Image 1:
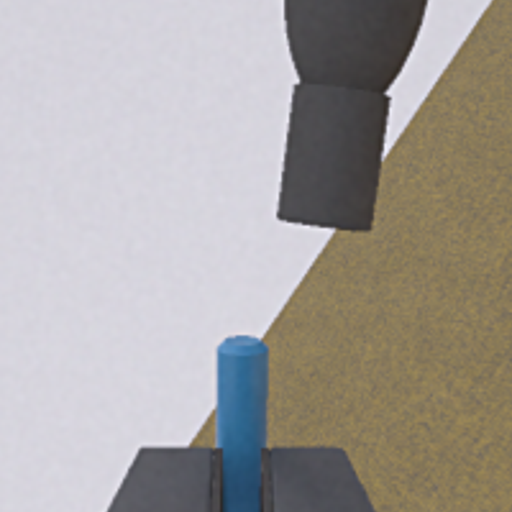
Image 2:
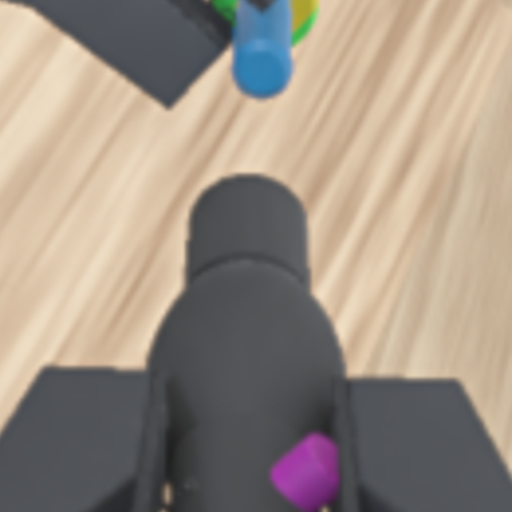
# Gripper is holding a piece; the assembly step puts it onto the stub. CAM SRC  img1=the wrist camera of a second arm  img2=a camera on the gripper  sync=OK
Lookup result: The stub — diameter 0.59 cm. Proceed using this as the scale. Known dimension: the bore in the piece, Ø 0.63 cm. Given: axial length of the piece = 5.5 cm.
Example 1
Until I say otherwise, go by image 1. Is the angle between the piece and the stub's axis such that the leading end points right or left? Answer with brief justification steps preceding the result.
Leading end at [323, 225]
20 mm back along its center line: [348, 44]
If it were straight, that would be at [328, 41]
The difference has a component of 21.3 px right
At about 9.16 px/mm, that's 21.3 / 9.16 = 2.3 mm
Its back end leans asin(2.3 / 20) = 7° that way, so its leading end points left
Answer: left

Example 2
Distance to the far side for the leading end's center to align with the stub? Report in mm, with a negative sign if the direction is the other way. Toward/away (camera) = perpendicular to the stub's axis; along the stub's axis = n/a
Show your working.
Image 1: leading end at [323, 225], stub at [242, 340]
Image 2: leading end at [247, 225], stub at [261, 71]
Let g be the gap along the axis, d the offset away from image 1's camera, and s the offset to the right in image 1
s ≈ 8.9 mm
In image 1 it looks 13.1 mm out along the axis: 0.96 g + 0.27 d - 0.01 s = 13.1
In image 2 it looks -0.8 mm across the axis (right is positive): 0.72 d - 0.69 s = -0.8
Solving: g = 11.7 mm, d = 7.4 mm
Answer: -7.4

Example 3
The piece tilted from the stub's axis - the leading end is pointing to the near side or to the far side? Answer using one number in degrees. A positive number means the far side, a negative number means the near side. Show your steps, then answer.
If it were straight, the piece would be seen about 80° from end-on
It's seen about 88° from end-on
Its back end leans 88 - 80 = 8° to the far side, so its leading end points to the near side
Answer: -8
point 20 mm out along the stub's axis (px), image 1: [243, 157]
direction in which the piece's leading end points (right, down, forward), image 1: [-0.13, 0.97, 0.20]
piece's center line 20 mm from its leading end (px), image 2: [246, 340]
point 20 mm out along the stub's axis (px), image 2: [260, 125]
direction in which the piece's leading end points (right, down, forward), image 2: [0.01, -0.51, 0.86]
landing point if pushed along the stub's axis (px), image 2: [249, 189]
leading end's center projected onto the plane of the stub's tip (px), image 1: [321, 324]

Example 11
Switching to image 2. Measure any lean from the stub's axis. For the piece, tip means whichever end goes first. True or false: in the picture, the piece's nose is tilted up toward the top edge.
True

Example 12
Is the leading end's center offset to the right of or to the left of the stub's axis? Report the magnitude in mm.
left, 1.1 mm

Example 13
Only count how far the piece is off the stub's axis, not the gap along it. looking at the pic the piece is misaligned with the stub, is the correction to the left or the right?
to the right
